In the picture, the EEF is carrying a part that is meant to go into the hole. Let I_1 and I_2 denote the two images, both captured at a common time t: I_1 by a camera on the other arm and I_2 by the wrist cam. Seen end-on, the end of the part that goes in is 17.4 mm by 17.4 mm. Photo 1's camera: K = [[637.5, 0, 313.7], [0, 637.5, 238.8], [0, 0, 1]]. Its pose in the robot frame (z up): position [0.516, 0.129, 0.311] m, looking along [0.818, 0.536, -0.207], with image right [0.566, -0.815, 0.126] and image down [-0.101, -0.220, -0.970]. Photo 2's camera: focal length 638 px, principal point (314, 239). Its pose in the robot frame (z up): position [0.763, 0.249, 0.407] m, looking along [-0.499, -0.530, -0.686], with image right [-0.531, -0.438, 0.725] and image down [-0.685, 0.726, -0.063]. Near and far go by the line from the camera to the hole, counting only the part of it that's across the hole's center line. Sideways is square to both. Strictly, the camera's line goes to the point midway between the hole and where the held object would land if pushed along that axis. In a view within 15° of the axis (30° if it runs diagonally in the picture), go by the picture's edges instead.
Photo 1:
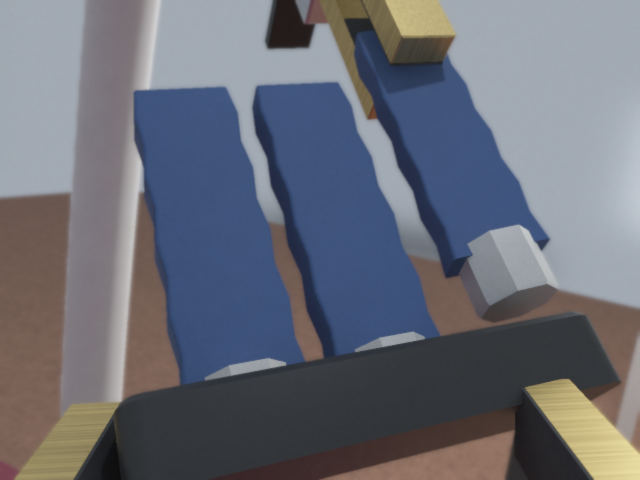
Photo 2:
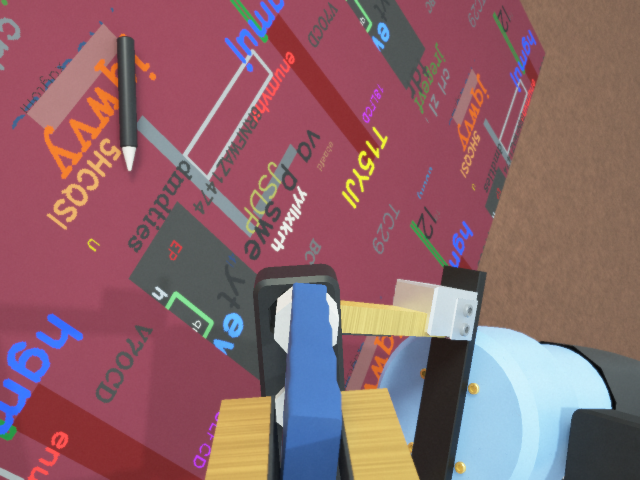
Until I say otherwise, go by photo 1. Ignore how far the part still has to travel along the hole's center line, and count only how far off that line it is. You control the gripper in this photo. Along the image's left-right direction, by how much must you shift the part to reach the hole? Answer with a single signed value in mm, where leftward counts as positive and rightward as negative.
+5.1 mm
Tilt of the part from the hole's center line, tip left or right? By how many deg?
Right, 1°
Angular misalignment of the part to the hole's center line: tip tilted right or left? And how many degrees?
Right, 1°
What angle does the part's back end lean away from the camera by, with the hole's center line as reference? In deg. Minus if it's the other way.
+1
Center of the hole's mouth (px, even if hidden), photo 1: (510, 341)
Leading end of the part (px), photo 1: (519, 304)
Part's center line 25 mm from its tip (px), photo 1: (475, 212)
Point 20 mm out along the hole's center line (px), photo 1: (474, 262)
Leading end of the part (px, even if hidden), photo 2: (305, 311)
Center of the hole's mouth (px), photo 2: (297, 318)
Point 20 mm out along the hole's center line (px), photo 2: (298, 341)
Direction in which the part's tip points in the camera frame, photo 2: [-0.02, -0.21, 0.98]
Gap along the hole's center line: 6.9 mm
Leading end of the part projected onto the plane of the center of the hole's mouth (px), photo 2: (305, 304)
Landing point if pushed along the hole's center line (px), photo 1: (532, 333)
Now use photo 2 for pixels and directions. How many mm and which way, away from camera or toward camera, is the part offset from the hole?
4.3 mm toward the camera.
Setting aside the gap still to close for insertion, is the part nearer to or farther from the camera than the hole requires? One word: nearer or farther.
nearer
